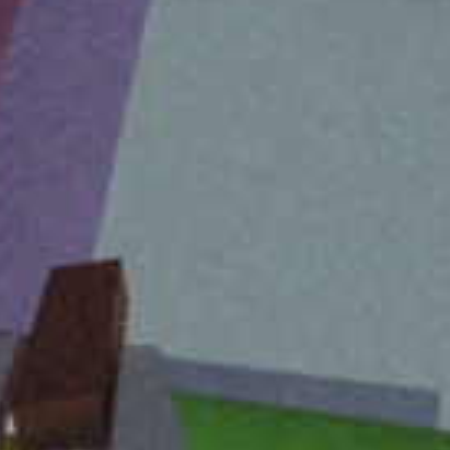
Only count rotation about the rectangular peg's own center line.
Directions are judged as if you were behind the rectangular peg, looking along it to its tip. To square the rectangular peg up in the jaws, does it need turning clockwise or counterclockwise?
clockwise

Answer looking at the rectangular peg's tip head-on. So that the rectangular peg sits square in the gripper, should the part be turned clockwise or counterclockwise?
counterclockwise

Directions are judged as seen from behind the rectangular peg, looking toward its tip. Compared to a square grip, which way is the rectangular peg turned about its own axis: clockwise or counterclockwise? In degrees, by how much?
counterclockwise, 13°

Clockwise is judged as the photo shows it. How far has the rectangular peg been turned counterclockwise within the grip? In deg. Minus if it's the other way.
13
